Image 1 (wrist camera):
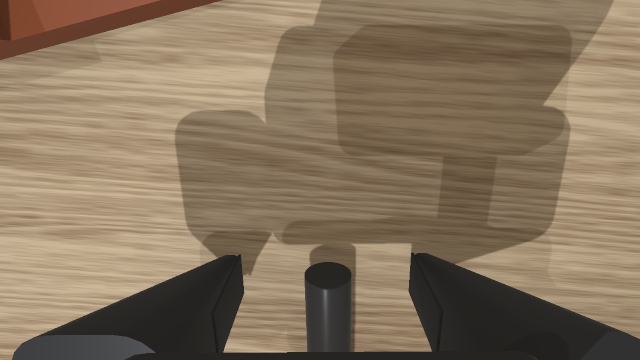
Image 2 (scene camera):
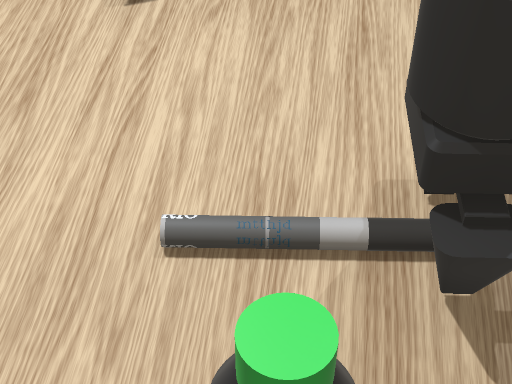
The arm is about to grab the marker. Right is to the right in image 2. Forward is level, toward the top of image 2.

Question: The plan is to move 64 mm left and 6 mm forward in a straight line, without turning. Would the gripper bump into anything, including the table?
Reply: No
